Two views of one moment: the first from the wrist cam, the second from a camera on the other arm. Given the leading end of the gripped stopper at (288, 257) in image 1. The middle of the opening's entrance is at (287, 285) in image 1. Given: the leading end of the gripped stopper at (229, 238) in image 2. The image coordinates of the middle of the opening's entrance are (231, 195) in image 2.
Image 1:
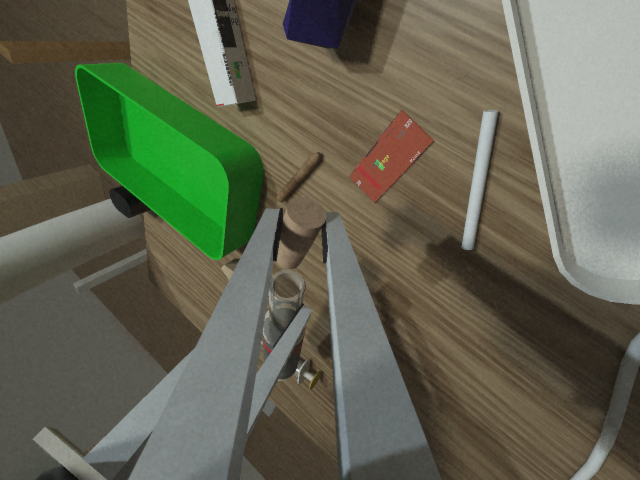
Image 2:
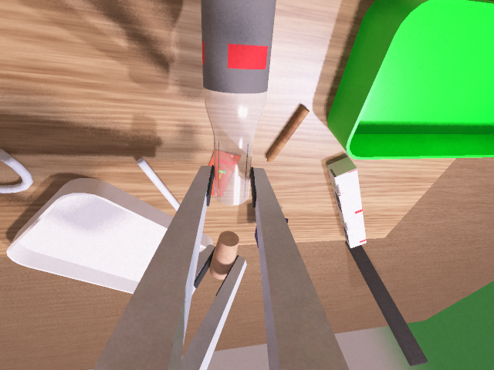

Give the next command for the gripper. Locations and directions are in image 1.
Swing the gripped stopper's back end 11 deg left, pivoting on its leading end. Move the gripped stopper 0.0007 m right and 0.0024 m to the far side. Then slide it straight in.
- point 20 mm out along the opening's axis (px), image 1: (289, 264)
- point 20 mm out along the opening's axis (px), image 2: (230, 223)
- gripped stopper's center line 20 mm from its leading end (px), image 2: (223, 258)
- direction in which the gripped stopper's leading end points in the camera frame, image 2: [0.22, -0.80, -0.56]
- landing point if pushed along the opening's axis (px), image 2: (230, 198)
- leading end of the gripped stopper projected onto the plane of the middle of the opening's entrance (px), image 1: (285, 289)
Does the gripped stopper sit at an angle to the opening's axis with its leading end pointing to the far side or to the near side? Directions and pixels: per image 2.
near side
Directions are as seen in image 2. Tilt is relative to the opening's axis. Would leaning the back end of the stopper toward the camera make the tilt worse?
No
